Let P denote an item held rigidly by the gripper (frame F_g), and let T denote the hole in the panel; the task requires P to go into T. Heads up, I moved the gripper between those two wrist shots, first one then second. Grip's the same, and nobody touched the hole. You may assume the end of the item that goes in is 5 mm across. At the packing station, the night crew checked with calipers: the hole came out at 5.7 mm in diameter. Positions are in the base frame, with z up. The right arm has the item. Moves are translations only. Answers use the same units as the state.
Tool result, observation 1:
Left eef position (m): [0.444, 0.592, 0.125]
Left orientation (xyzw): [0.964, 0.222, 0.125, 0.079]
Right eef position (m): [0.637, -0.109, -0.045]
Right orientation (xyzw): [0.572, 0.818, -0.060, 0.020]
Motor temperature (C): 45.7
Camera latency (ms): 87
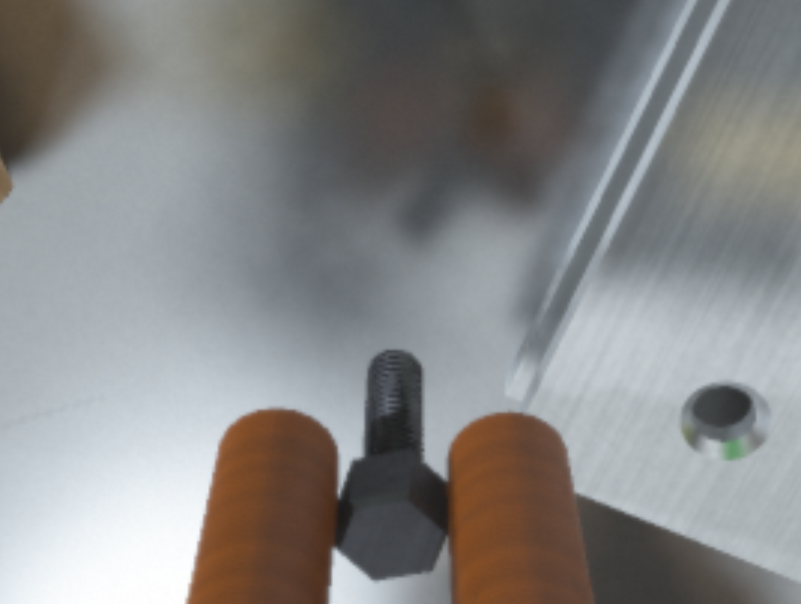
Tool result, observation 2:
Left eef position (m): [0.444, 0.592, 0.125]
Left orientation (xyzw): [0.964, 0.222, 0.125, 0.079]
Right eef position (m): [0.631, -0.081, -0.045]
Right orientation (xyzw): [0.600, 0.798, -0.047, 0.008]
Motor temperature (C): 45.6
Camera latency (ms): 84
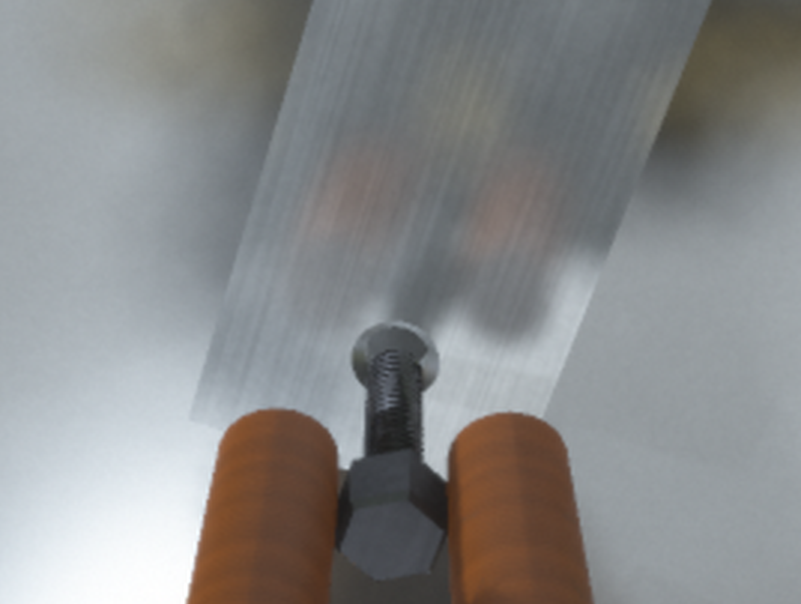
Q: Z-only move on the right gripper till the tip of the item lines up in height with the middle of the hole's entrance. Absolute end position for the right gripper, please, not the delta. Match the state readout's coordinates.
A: [0.631, -0.081, -0.045]
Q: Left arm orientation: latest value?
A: [0.964, 0.222, 0.125, 0.079]
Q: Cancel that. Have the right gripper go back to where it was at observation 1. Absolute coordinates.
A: [0.637, -0.109, -0.045]
